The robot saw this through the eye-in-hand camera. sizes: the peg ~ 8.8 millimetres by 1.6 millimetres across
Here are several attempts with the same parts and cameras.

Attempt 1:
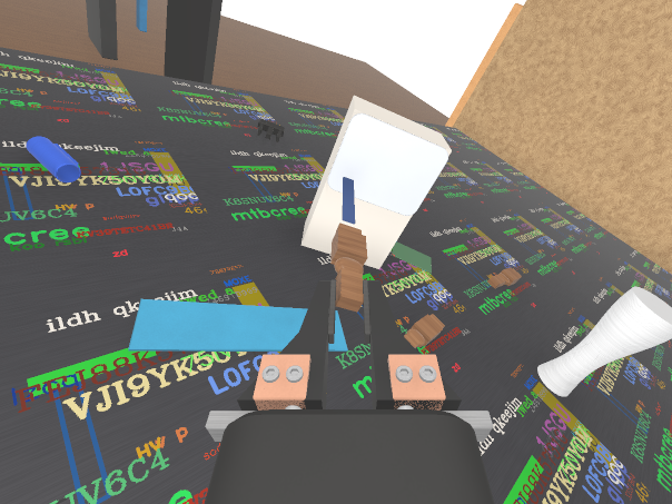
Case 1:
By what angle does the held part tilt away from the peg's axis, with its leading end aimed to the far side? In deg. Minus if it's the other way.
0

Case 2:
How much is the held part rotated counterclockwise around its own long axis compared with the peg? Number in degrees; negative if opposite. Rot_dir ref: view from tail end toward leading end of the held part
0

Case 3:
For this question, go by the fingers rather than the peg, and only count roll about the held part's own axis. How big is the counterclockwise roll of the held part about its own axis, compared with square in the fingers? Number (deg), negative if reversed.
-22

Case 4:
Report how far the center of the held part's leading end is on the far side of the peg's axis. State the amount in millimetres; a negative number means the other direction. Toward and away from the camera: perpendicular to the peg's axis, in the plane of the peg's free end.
0.1

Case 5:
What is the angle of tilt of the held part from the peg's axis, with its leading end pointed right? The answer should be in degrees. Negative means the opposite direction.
0
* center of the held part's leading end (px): (348, 230)
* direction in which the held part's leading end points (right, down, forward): [-0.01, -0.64, 0.77]

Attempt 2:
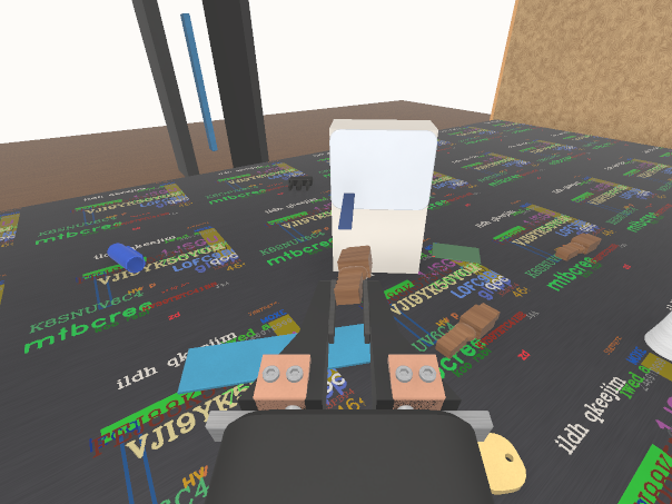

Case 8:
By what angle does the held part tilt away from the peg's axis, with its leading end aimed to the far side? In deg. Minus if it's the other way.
10

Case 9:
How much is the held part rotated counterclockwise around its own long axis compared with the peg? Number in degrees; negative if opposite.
9

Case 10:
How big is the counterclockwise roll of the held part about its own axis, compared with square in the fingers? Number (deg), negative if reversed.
8

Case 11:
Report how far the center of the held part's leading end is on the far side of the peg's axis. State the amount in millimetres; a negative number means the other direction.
9.8

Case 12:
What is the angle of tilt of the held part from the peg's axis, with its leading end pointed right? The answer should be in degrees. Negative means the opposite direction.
4
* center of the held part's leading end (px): (358, 251)
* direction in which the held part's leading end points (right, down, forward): [0.11, -0.37, 0.92]

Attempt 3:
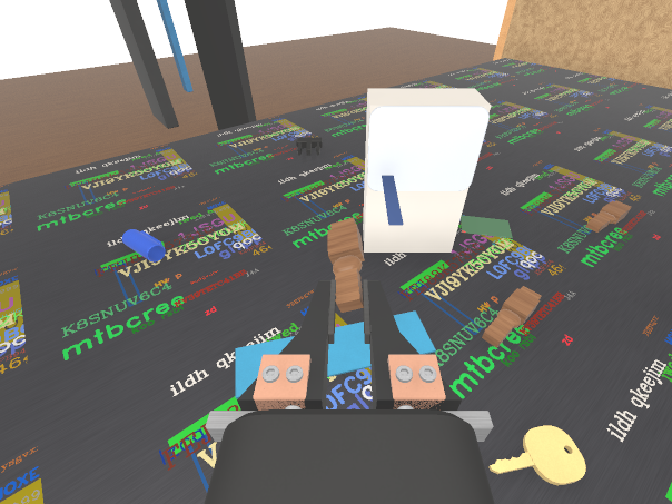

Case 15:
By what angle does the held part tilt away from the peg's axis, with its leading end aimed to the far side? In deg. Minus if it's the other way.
-3

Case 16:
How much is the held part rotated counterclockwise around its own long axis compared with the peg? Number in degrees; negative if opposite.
17

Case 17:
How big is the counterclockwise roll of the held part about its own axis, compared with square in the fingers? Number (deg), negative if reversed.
17

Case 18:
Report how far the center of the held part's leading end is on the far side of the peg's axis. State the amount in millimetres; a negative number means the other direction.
-3.3

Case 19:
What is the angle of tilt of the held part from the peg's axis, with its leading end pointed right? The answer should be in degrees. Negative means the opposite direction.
-3
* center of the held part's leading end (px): (343, 224)
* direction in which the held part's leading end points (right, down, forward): [-0.06, -0.71, 0.71]

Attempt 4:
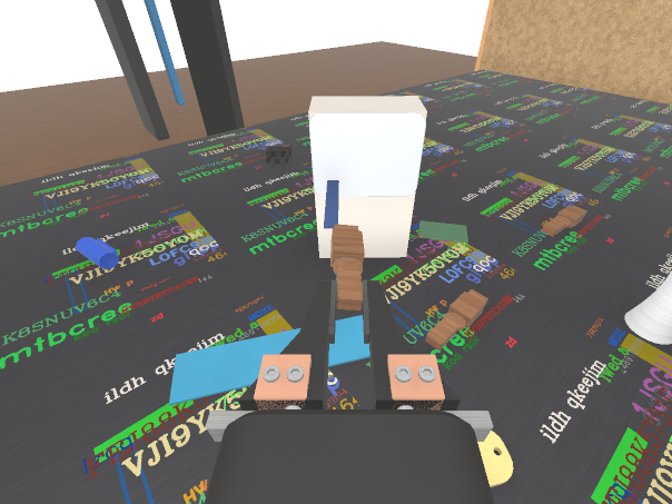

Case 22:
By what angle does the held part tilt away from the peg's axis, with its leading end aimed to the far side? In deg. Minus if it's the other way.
0

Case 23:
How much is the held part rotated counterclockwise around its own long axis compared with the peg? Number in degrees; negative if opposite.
-8

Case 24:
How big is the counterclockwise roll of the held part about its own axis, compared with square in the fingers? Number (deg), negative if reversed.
-8

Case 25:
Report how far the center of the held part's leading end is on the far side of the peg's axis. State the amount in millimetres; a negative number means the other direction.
0.7

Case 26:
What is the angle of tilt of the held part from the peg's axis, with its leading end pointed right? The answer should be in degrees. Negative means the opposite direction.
-2
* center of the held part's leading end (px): (345, 229)
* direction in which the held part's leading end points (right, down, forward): [-0.04, -0.65, 0.76]

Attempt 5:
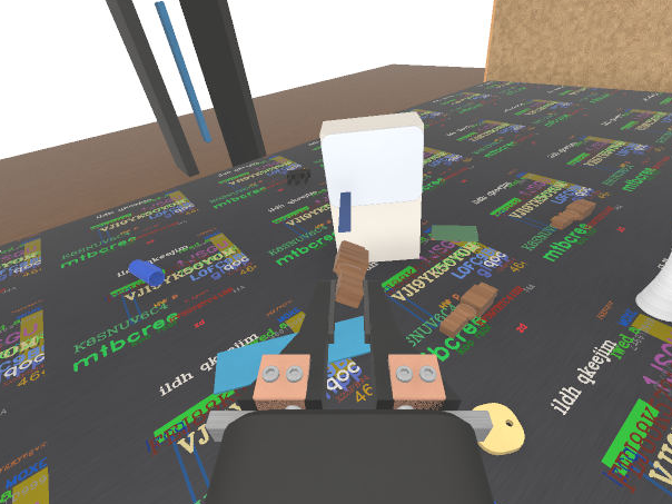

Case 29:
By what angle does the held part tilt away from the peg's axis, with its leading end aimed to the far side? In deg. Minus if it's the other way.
13

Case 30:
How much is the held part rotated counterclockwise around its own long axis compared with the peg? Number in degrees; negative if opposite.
-26

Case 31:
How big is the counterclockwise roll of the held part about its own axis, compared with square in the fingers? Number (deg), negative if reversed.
-20

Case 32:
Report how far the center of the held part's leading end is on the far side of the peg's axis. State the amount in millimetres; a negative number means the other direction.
-2.4

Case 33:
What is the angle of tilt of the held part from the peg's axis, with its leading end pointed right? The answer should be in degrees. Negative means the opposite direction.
2
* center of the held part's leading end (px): (352, 248)
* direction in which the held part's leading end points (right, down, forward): [0.03, -0.41, 0.91]

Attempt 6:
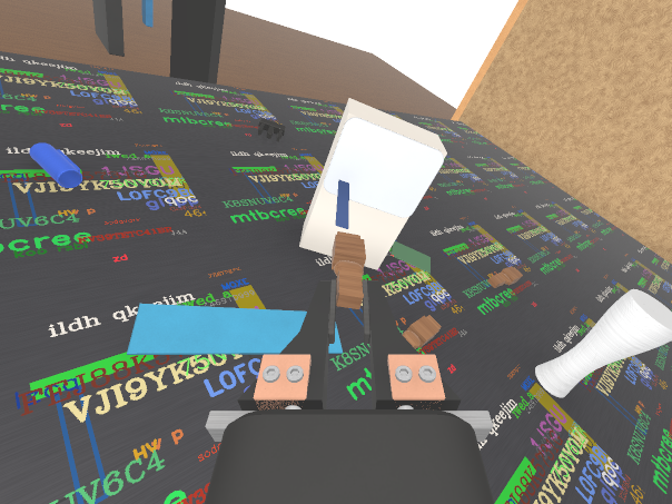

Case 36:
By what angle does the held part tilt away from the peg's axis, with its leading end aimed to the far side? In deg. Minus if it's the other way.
8

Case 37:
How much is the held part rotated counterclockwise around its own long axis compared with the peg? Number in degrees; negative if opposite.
9

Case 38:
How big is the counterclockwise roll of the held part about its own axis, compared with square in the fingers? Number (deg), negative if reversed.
-12

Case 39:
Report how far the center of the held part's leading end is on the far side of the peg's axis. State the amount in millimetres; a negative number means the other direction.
1.5

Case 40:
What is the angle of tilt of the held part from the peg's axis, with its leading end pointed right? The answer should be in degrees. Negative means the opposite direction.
-1
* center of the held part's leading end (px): (347, 238)
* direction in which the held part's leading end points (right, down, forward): [-0.02, -0.55, 0.84]

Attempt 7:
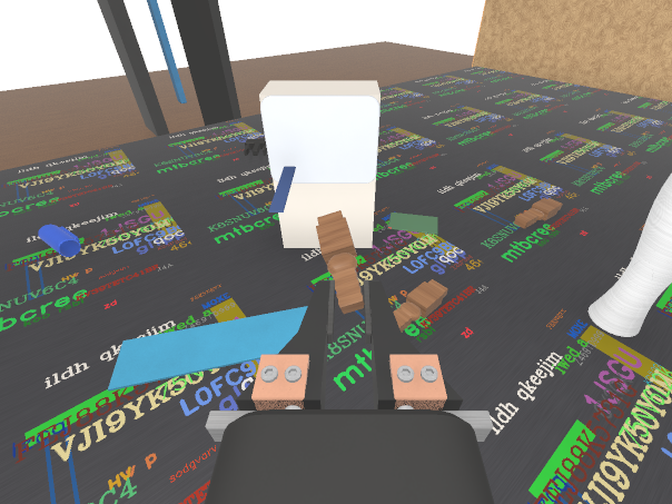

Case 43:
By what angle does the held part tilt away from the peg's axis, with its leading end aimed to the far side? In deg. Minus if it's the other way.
-9

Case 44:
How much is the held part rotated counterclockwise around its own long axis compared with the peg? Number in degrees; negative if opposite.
14

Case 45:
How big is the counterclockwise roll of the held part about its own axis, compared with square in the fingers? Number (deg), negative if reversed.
13

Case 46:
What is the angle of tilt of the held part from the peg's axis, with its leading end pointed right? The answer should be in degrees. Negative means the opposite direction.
-15
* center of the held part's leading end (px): (330, 217)
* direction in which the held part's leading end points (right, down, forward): [-0.21, -0.78, 0.59]

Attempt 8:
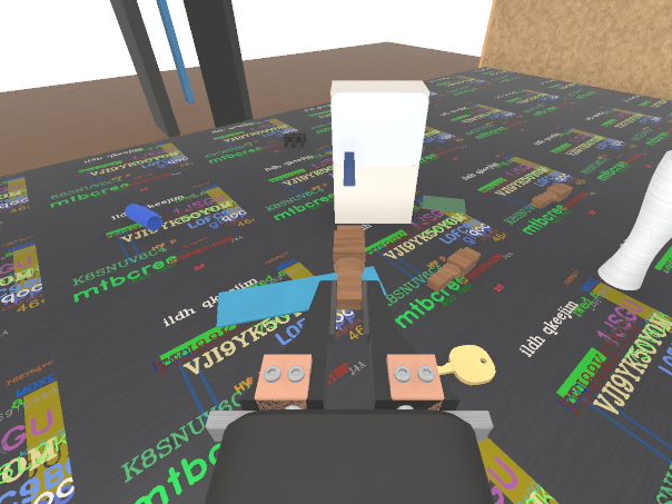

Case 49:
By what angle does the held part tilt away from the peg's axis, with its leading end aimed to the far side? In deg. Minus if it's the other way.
0

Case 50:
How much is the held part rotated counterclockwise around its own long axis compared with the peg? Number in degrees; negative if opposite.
0

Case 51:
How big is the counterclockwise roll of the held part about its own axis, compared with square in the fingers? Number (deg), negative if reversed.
0

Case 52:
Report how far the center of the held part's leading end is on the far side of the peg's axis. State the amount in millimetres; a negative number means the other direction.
0.0

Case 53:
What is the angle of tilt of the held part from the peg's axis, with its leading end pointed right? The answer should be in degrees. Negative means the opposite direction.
0
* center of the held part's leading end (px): (349, 229)
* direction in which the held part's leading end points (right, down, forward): [0.00, -0.65, 0.76]
